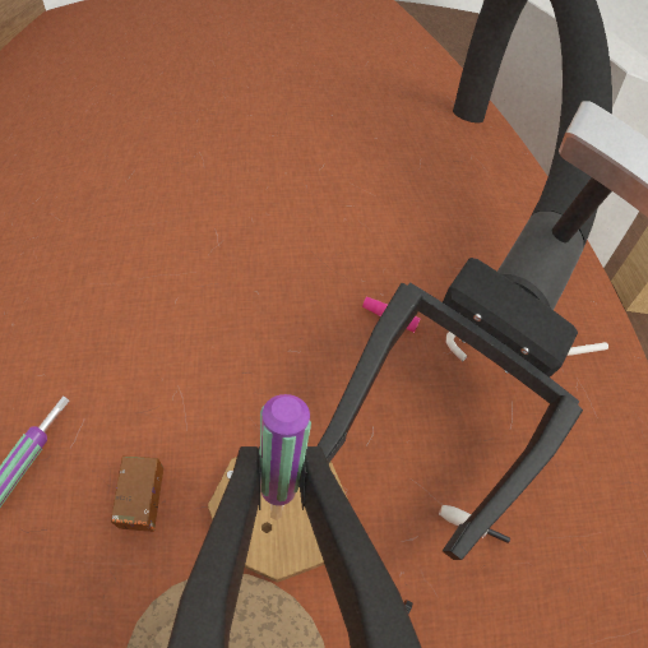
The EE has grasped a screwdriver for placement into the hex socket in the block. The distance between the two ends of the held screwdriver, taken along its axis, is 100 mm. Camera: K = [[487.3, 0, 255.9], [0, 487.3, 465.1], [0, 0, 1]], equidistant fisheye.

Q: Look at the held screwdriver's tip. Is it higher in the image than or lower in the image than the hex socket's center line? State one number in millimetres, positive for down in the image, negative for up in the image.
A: 3.8
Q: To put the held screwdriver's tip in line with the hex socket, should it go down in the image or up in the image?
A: Up
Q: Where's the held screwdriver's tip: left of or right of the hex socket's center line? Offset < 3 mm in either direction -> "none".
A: Right
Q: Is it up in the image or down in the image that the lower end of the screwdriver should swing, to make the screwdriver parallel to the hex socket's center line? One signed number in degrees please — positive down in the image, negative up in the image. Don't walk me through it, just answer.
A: -4
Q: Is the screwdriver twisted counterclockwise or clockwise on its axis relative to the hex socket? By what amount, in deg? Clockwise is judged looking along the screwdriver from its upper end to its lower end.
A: Can't tell exactly from this view: somewhere between 1° clockwise and 28° counterclockwise. I'd look again from closer, or from another side.
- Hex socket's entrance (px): (266, 527)
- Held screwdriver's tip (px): (275, 514)
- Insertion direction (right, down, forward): [0.05, 0.38, 0.93]
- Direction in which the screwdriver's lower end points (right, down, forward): [0.00, 0.44, 0.90]
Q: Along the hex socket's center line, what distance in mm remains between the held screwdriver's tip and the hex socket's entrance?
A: Can't tell exactly from nearly end-on: roughly 29 to 59 mm. A side view would help.
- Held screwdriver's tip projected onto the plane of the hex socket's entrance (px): (276, 533)
